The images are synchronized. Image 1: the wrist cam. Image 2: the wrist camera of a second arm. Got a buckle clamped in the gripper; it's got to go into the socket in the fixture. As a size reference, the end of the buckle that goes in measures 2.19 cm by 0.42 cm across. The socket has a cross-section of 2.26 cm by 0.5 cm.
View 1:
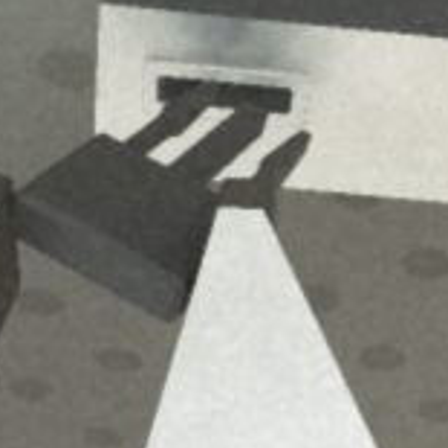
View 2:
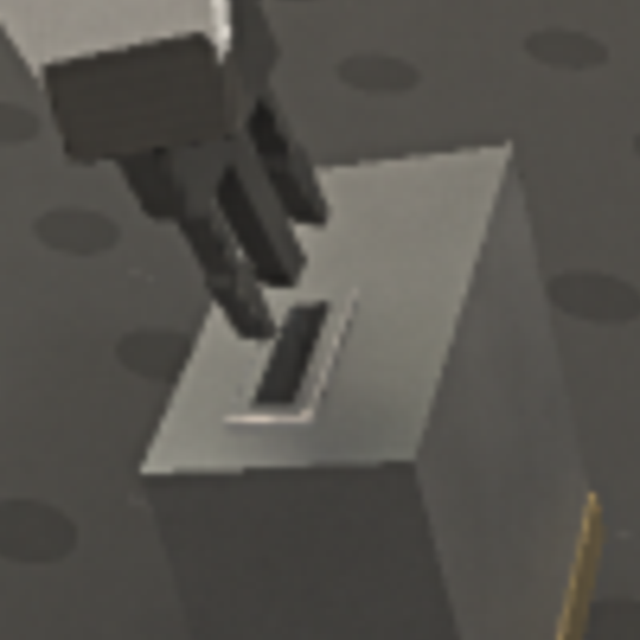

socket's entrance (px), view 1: (224, 95)
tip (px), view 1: (255, 117)
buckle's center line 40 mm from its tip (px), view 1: (122, 230)
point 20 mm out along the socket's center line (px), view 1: (209, 150)
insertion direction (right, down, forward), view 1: [-0.02, -0.32, 0.95]
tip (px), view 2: (285, 275)
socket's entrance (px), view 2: (291, 353)
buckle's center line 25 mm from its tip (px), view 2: (220, 146)
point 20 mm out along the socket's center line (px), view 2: (252, 214)
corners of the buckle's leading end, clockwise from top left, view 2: (297, 210), (332, 212), (272, 342), (238, 338)
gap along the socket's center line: 7.7 mm
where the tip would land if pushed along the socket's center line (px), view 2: (299, 327)
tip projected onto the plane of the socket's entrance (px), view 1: (259, 97)

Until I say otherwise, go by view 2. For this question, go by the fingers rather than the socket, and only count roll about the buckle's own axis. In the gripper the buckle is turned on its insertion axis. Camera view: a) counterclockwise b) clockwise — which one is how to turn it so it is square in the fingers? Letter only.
a

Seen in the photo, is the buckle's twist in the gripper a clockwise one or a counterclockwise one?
It's a clockwise twist.

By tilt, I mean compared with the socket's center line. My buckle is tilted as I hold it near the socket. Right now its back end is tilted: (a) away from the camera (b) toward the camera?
b

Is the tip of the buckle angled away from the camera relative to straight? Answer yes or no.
yes

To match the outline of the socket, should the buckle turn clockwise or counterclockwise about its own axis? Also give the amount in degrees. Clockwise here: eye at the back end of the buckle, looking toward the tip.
counterclockwise, 14 deg

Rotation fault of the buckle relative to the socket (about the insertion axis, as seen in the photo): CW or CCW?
CW

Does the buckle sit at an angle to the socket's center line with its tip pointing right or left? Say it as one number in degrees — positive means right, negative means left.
7

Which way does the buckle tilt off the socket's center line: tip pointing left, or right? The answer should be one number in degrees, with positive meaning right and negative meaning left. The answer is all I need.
7

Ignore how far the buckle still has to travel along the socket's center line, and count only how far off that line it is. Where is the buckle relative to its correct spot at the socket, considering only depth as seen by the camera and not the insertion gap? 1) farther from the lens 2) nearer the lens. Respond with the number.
1

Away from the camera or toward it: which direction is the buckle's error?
Away from the camera.
